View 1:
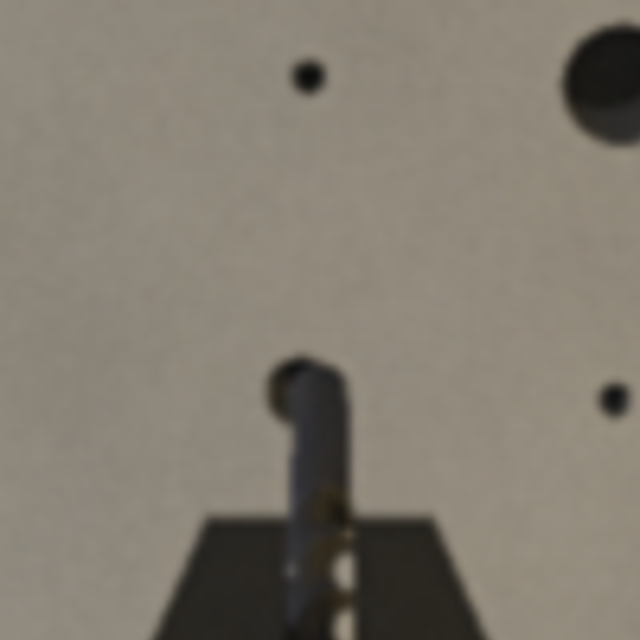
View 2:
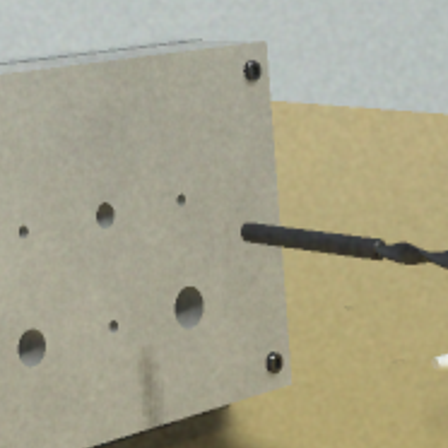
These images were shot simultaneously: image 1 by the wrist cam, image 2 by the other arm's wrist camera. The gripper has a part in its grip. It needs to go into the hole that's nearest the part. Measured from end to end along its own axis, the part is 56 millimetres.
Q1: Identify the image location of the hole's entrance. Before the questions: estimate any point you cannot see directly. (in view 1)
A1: (300, 392)
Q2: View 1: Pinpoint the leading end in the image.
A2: (320, 390)
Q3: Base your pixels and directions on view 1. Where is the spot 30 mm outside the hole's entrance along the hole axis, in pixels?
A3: (297, 530)
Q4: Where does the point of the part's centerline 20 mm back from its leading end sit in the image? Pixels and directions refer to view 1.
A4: (320, 489)
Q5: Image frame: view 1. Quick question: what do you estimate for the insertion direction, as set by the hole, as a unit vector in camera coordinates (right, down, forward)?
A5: [0.00, 0.01, 1.00]
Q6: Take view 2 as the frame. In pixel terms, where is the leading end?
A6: (245, 231)
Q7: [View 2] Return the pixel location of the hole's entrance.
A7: (105, 215)
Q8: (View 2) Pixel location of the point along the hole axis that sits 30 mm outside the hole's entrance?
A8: (243, 234)
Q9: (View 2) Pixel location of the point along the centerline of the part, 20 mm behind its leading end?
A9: (351, 246)
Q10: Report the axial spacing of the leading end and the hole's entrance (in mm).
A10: 25.2
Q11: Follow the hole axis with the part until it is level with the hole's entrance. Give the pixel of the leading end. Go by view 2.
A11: (131, 216)
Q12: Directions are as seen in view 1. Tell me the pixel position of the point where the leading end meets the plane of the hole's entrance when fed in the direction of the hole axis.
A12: (320, 290)
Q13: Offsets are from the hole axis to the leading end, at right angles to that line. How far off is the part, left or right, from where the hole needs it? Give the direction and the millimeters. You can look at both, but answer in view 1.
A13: 1.3 mm right
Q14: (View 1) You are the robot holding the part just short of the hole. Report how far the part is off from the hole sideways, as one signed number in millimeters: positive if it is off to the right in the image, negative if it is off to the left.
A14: +1.3 mm
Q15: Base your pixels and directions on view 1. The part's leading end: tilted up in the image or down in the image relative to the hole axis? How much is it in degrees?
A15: 0 deg
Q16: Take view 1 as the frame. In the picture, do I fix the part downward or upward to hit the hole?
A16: Fix it downward in the picture.
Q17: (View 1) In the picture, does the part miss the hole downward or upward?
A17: It misses upward in the picture.
